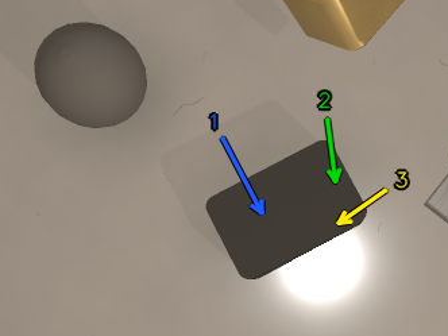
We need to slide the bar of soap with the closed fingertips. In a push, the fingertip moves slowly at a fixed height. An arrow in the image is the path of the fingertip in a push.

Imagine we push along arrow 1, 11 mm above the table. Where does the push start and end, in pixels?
From [222, 138] to [261, 212]

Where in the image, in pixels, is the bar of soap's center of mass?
[288, 211]

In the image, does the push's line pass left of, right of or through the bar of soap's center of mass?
Left of it

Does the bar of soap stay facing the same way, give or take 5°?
No.
